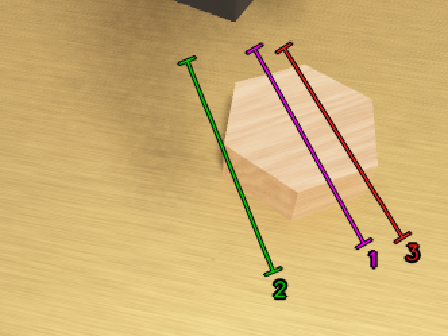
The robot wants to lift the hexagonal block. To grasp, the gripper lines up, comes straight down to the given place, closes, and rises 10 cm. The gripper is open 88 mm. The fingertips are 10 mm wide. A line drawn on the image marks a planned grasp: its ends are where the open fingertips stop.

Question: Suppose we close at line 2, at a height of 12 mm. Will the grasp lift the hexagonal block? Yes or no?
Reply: No
